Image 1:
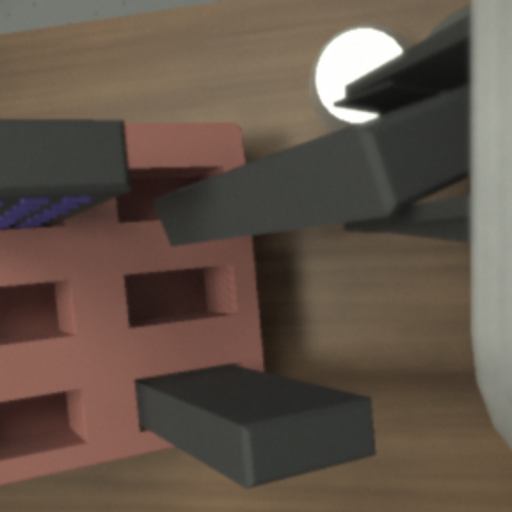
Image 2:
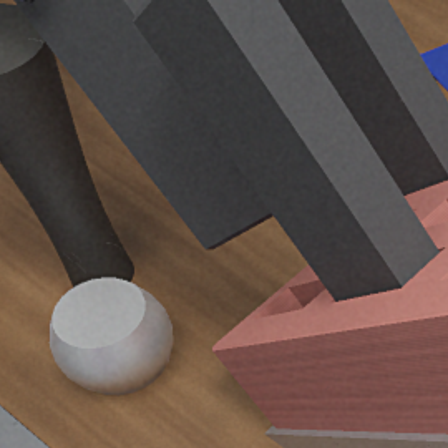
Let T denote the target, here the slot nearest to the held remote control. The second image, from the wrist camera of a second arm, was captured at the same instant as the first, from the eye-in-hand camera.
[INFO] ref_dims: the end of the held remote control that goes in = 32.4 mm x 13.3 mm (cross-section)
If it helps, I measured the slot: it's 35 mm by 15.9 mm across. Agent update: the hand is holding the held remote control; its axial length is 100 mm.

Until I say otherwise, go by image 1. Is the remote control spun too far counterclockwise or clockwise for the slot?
Counterclockwise

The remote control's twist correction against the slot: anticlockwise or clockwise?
The twist correction is clockwise.

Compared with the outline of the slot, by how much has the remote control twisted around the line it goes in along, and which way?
Anticlockwise, 17.8°.

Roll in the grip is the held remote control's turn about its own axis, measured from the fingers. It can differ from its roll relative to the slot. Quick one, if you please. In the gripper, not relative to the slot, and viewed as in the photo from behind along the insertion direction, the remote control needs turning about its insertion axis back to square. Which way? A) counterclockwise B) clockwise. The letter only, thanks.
B

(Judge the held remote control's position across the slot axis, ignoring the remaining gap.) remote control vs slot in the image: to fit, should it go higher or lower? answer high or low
high

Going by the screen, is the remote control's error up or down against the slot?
The error is down on the screen.

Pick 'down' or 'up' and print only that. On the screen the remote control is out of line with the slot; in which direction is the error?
down

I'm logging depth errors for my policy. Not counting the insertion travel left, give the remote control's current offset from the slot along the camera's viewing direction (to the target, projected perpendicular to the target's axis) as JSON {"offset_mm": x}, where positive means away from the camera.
{"offset_mm": 2}

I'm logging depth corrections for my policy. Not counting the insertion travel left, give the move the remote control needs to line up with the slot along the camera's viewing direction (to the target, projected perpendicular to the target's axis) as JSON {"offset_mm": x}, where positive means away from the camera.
{"offset_mm": -2}
